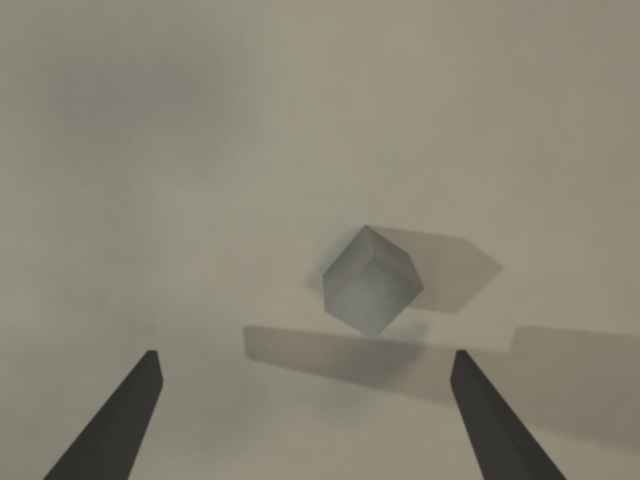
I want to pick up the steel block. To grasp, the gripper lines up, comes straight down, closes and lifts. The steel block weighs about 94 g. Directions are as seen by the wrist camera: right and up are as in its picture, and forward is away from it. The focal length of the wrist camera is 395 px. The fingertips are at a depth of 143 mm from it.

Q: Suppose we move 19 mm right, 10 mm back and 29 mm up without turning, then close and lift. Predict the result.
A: It's held firmly, and lifts cleanly.

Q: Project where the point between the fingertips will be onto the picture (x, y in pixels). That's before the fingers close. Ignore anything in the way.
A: [363, 287]

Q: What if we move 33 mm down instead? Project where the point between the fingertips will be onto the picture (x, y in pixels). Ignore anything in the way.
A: [308, 455]
